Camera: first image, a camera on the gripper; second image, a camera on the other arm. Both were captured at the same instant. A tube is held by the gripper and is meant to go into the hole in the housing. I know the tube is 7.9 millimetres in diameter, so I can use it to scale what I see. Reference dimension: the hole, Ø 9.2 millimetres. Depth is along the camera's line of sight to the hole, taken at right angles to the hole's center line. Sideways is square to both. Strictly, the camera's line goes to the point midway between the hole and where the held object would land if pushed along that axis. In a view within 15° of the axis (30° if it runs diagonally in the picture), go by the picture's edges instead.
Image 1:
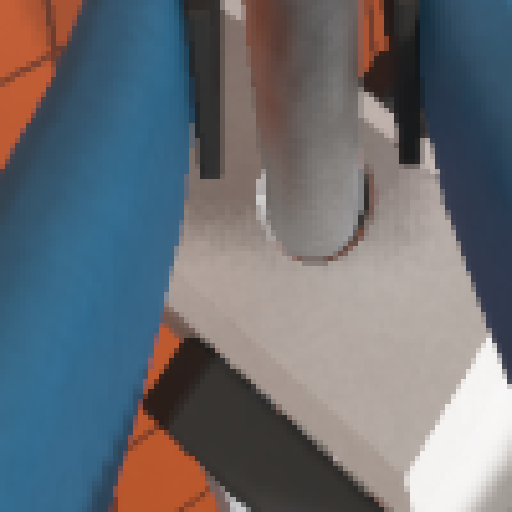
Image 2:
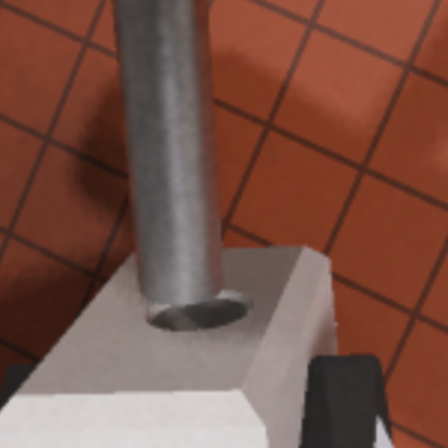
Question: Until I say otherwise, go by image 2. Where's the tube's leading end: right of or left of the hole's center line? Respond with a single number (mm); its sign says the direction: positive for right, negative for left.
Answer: -1.4
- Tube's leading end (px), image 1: (313, 206)
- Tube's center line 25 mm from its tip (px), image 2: (161, 18)
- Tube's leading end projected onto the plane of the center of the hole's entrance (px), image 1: (318, 215)
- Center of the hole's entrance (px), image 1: (316, 196)
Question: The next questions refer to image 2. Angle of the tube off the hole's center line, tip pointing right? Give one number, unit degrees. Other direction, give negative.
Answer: -4
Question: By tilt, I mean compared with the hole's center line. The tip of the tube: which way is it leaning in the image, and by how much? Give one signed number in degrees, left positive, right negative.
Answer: 4°
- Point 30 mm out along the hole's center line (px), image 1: (260, 85)
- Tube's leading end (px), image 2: (181, 286)
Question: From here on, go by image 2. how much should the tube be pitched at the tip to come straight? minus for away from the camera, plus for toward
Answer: +6°
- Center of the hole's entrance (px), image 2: (200, 309)
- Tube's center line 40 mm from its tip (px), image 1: (303, 33)
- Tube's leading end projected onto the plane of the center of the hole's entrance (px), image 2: (185, 314)
